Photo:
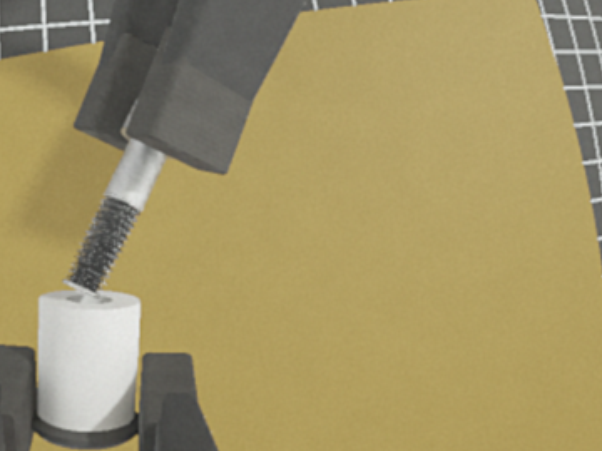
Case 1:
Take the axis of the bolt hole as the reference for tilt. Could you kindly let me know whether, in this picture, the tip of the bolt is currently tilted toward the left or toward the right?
The tip is tilted toward the left.
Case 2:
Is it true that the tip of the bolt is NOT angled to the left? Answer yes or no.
no
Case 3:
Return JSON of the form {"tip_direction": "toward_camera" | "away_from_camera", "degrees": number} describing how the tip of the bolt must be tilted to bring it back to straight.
{"tip_direction": "away_from_camera", "degrees": 12}
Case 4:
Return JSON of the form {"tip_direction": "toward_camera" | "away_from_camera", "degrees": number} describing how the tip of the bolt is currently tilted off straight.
{"tip_direction": "toward_camera", "degrees": 12}
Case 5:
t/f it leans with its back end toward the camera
false
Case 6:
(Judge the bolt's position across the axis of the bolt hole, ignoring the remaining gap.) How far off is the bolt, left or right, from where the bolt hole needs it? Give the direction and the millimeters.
1.7 mm left
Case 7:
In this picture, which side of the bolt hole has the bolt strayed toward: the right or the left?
It has strayed toward the left.
